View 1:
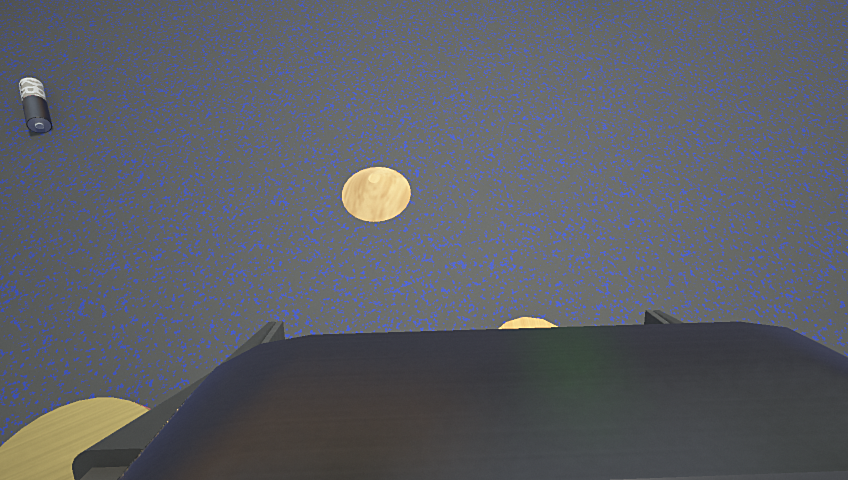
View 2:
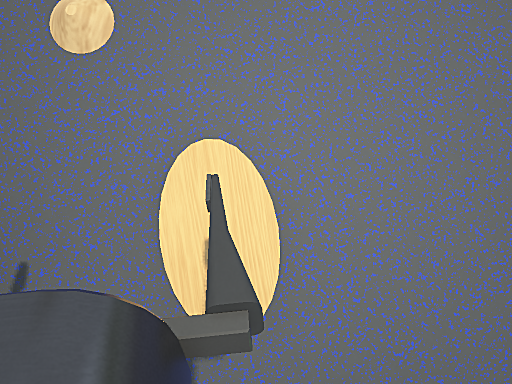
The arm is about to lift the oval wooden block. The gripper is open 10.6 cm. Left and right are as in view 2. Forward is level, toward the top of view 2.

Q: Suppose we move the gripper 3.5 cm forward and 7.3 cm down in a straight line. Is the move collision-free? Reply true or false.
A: true
